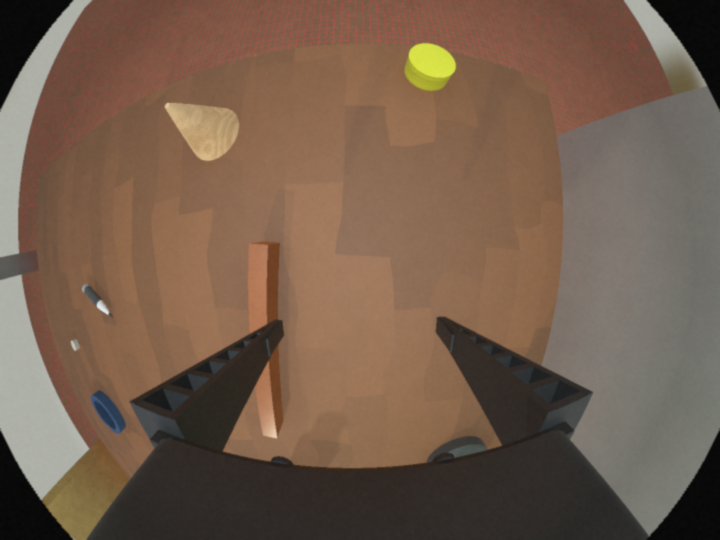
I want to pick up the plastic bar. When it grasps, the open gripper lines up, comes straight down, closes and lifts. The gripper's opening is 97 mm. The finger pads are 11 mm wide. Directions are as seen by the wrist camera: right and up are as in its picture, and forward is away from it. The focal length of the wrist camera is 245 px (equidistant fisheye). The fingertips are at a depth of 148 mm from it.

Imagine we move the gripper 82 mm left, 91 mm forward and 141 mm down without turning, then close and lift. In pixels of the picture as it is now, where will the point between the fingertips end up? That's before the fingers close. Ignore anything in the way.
[289, 421]

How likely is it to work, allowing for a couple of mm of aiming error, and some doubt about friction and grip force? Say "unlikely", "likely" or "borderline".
likely

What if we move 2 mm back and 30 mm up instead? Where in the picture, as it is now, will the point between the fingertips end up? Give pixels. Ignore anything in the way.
[359, 279]

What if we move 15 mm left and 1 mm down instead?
[335, 329]

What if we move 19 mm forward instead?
[359, 321]

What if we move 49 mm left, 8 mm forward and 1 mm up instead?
[285, 322]
